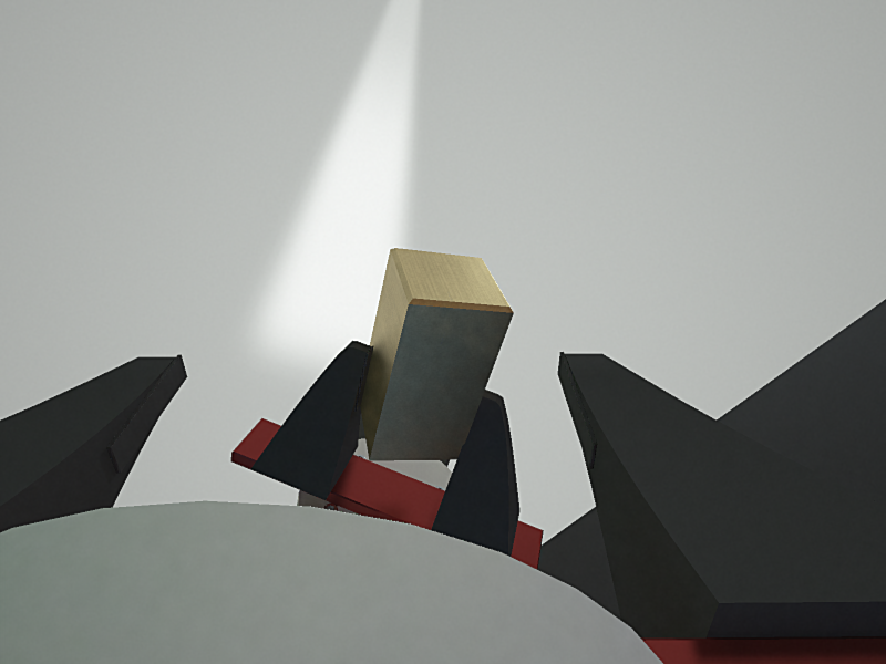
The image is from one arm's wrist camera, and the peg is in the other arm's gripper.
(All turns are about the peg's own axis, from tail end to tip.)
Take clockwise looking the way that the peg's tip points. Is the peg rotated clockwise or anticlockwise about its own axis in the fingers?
Clockwise
